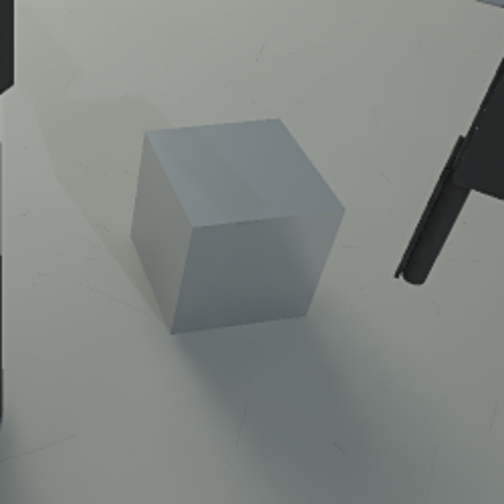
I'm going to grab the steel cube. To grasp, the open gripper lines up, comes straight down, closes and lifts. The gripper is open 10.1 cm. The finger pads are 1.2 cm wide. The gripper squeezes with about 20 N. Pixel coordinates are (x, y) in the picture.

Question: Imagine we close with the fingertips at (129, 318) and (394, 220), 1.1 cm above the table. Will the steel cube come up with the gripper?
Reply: Yes.
